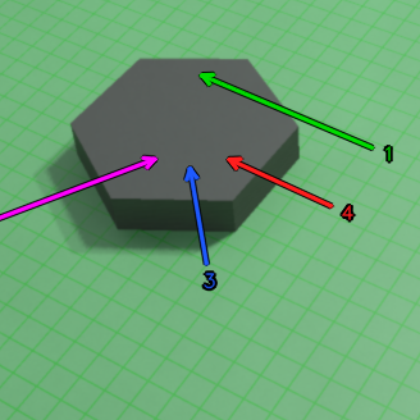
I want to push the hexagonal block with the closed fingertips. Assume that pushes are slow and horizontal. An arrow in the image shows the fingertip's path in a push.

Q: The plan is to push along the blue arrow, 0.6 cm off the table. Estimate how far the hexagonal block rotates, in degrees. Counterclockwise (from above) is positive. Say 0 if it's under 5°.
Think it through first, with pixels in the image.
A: The push goes from [206, 263] to [190, 168].
In the image, it goes mostly up.
The center of mass is at [185, 140].
The push's line passes through the center of mass.
Pushing up, through the center of mass, slides it with almost no turn.
Answer: 0
